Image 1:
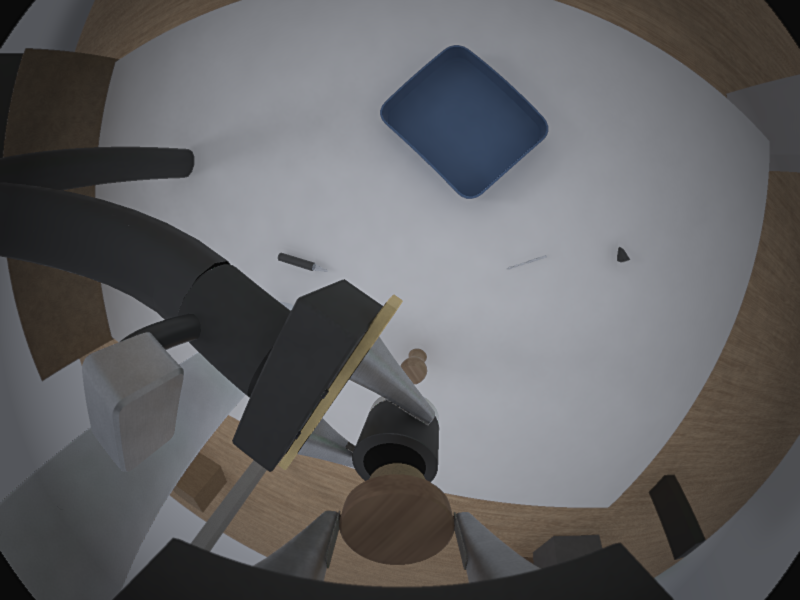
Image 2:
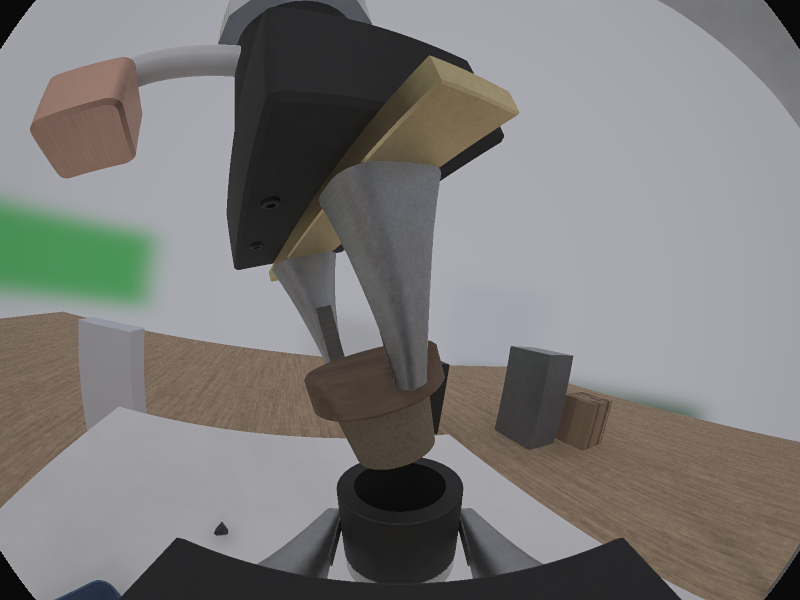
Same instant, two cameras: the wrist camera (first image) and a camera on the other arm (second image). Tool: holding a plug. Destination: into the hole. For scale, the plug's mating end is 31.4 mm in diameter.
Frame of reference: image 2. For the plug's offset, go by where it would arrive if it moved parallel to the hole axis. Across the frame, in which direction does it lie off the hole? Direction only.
left

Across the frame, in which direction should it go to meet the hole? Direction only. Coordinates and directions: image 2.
right

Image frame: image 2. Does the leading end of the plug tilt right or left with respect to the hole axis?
right

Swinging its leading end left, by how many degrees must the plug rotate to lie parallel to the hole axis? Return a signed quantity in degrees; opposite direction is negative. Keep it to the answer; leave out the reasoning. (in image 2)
14.8

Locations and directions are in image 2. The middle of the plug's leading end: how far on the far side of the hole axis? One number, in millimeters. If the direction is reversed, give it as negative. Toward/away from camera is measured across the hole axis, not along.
3

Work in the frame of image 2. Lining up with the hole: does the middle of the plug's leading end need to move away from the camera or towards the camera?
towards
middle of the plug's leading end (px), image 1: [397, 486]
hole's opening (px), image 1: [394, 466]
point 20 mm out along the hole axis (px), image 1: [387, 494]
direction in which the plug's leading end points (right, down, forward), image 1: [0.00, 0.01, 1.00]
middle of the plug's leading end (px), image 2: [395, 447]
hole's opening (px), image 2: [399, 484]
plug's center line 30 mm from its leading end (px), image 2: [371, 367]
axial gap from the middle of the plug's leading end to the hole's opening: 14 mm
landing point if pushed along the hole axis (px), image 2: [396, 479]
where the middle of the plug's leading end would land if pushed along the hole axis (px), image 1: [400, 467]

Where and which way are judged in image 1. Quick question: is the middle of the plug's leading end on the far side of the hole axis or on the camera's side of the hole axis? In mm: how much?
0 mm
